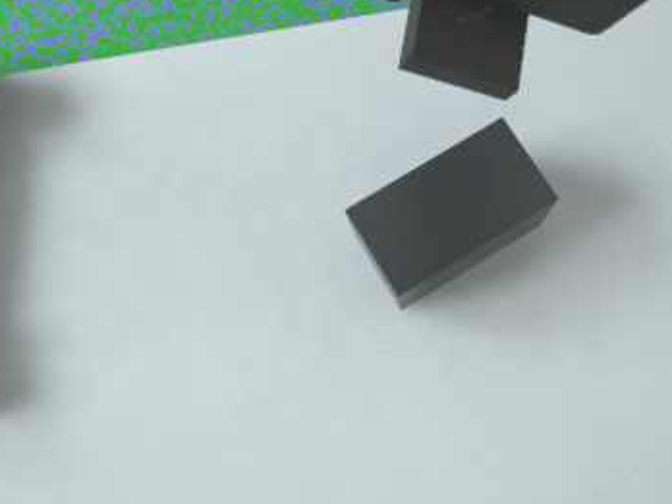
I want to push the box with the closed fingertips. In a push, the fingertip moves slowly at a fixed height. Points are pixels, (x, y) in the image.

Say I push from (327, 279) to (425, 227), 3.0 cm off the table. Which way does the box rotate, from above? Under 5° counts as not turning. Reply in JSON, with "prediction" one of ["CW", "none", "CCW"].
{"prediction": "none"}
